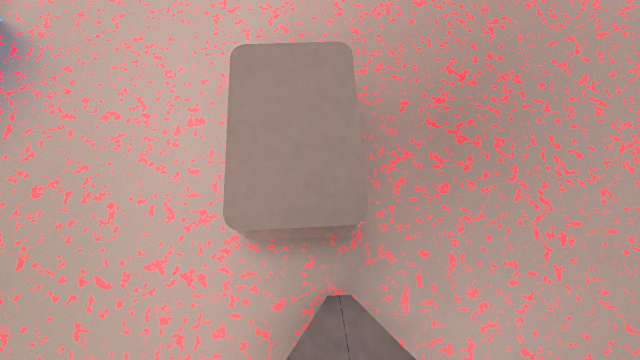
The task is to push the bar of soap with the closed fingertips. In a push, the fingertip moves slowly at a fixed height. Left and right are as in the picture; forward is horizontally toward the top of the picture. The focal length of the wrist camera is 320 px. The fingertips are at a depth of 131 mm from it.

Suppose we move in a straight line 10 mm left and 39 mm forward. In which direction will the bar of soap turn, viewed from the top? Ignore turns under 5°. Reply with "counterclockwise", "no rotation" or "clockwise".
no rotation
